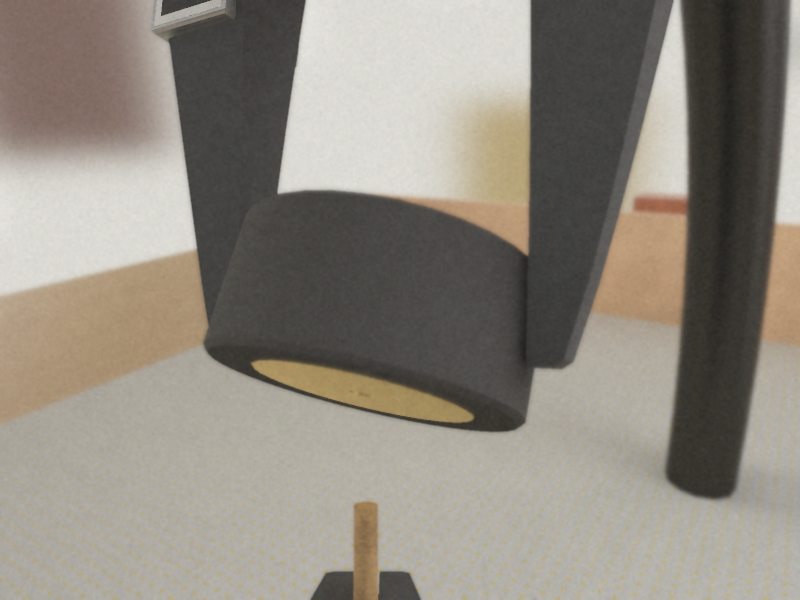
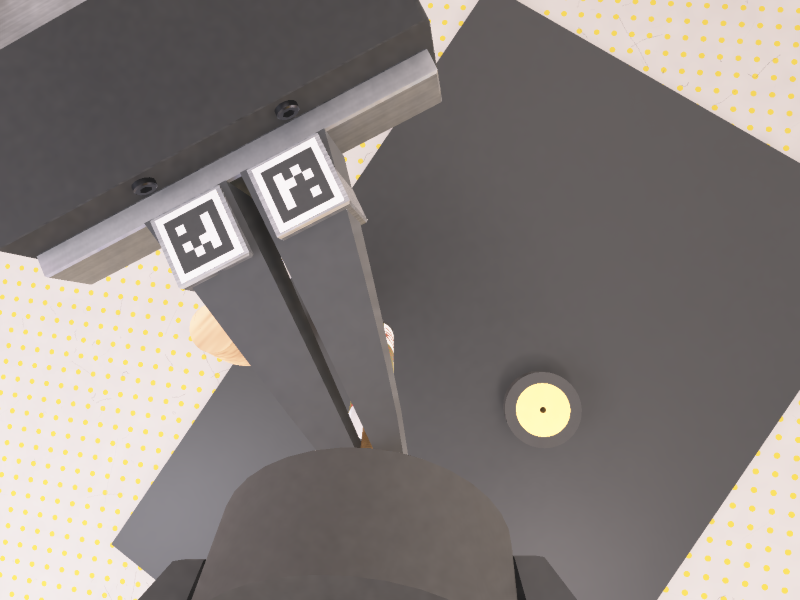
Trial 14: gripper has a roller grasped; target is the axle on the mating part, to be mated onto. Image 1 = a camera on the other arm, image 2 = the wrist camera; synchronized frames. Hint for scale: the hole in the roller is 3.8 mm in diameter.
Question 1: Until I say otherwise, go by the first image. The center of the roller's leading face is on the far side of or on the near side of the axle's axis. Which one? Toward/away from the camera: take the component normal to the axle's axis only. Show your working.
The first image: leading end at [362, 394], axle at [365, 505]
The second image: leading end at [366, 544], axle at [365, 489]
Let g be the gap along the axis, d the offset away from the first image's camera, and s the offset to the right in the first image
s ≈ -0.4 mm
In the first image it looks 15.1 mm out along the axis: 0.95 g + 0.31 d = 15.1
In the second image it looks 0.9 mm across the axis (right is positive): 0.58 d - 0.82 s = 0.9
Solving: g = 15.6 mm, d = 1.0 mm
Final answer: Far side

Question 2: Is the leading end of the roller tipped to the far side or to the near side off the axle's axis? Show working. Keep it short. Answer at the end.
If it were straight, the roller would be seen about 82° from end-on
It's seen about 97° from end-on
Its tail end leans 97 - 82 = 15° to the far side, so its leading end points to the near side
Final answer: Near side

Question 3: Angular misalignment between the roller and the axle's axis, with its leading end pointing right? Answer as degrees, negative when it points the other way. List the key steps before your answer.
Leading end at [362, 394]
10 mm back along its center line: [379, 328]
If it were straight, that would be at [362, 324]
The difference has a component of 16.6 px right
At about 6.86 px/mm, that's 16.6 / 6.86 = 2.4 mm
Its tail end leans asin(2.4 / 10) = 14° that way, so its leading end points left
Final answer: -14

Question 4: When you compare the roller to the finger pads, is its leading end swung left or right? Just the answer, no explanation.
Left

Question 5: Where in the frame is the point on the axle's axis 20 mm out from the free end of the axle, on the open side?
[365, 364]

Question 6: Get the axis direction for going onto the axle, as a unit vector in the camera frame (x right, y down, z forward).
[0.00, 1.00, -0.01]

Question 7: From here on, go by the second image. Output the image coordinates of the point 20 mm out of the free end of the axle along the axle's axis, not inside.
[359, 558]

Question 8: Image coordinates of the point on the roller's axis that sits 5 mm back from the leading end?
[362, 572]

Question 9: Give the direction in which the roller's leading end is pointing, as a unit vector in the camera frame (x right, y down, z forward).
[0.06, -0.55, 0.83]

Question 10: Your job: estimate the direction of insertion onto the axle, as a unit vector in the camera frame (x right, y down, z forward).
[-0.02, -0.23, 0.97]

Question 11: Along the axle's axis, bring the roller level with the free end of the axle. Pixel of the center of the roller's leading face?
[369, 492]

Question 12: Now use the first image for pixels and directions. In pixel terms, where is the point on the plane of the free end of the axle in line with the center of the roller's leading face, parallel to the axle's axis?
[362, 503]

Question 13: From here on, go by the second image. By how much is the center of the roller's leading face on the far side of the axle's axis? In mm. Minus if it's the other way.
0.6

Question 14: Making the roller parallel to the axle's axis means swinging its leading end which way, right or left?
Left

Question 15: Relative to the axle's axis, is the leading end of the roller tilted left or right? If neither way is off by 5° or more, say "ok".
ok
